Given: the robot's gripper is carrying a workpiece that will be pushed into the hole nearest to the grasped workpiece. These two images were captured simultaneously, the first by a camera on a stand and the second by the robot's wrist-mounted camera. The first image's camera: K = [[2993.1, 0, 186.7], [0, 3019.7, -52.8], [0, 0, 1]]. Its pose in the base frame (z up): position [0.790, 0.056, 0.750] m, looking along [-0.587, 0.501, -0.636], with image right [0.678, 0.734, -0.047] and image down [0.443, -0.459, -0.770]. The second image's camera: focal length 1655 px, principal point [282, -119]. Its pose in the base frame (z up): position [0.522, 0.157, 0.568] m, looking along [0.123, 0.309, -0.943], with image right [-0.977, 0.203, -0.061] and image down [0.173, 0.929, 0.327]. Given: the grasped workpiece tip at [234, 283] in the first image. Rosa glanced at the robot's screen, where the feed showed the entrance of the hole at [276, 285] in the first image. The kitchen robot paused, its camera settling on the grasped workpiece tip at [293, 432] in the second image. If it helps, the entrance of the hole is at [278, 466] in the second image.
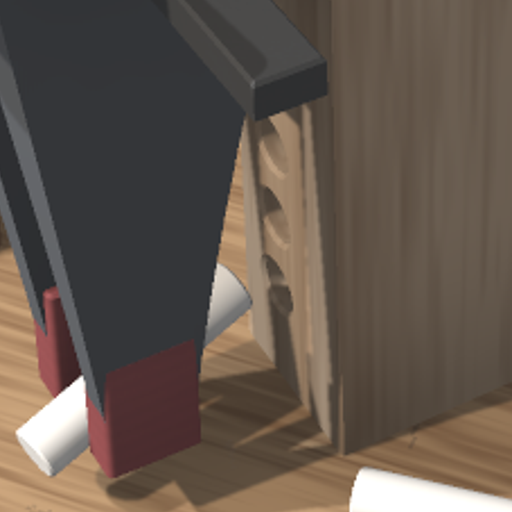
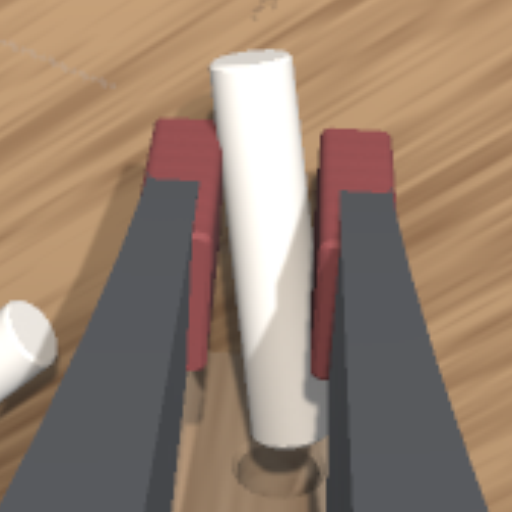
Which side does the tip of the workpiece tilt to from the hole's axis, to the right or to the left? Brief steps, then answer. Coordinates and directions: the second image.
Tip at [293, 432]
30 mm back along its center line: [260, 151]
If it were straight, that would be at [311, 178]
The difference has a component of 53.7 px to the left
At about 9.89 px/mm, that's 53.7 / 9.89 = 5.4 mm
Its tail end leans asin(5.4 / 30) = 10° that way, so its tip points to the right
So: Right
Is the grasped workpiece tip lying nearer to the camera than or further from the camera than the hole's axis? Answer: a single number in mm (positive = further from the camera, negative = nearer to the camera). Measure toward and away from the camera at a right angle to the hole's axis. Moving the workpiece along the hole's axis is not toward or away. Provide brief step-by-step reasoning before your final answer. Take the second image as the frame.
The second image: tip at [293, 432], hole at [278, 466]
The first image: tip at [234, 283], hole at [276, 285]
Let g be the gap along the axis, d the offset away from the second image's camera, and s the offset to the right in the second image
s ≈ 1.3 mm
In the second image it looks 3.4 mm out along the axis: 0.78 g + 0.62 d = 3.4
In the first image it looks -2.7 mm across the axis (down is positive): 0.66 d - 0.75 s = -2.7
Solving: g = 6.4 mm, d = -2.6 mm
So: -2.6
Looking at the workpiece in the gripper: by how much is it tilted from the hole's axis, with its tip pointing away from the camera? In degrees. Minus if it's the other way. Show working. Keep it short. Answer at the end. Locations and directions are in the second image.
If it were straight, the workpiece would be seen about 52° from end-on
It's seen about 67° from end-on
Its tail end leans 67 - 52 = 15° further from the camera, so its tip points nearer to the camera
So: -15
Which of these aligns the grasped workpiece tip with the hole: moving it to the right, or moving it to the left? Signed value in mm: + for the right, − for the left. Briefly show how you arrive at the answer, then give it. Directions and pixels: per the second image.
Tip at [293, 432], hole at [278, 466]
Gap along the axis ≈ 6.4 mm
Pushed straight in, it lands at [289, 483]
Its miss has a component of 12.2 px to the right
Scale that way ≈ 9.36 px/mm
Offset = 12.2 / 9.36 = 1.3 mm
So: -1.3
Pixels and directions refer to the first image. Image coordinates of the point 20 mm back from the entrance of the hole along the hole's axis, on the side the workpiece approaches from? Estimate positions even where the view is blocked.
[159, 334]
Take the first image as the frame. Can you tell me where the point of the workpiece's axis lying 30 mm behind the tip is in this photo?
[84, 412]
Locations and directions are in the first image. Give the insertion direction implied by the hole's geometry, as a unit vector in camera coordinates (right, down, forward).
[0.89, -0.33, 0.33]
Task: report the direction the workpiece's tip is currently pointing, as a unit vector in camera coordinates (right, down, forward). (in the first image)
[0.75, -0.60, 0.29]
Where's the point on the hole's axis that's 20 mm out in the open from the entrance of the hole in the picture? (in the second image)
[289, 305]
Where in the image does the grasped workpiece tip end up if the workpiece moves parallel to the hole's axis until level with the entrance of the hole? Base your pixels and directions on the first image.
[272, 268]
